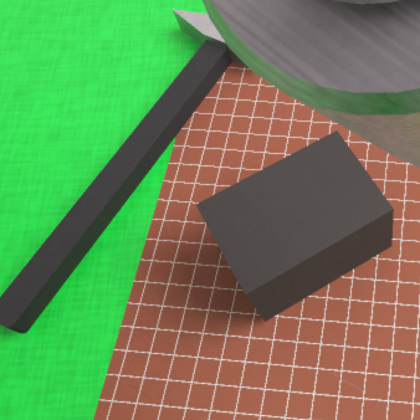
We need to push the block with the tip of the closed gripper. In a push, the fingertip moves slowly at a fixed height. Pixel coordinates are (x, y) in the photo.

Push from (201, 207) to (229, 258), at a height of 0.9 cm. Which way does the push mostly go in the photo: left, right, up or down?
down

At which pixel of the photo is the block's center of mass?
(300, 226)

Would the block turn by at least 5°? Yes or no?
Yes
